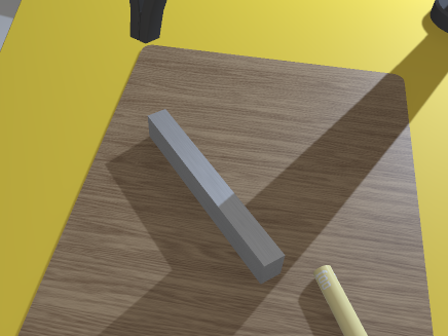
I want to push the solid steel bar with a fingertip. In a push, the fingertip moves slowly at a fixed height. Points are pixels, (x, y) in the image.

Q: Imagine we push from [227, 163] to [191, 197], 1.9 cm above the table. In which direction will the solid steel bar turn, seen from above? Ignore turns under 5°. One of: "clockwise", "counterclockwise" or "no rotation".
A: counterclockwise
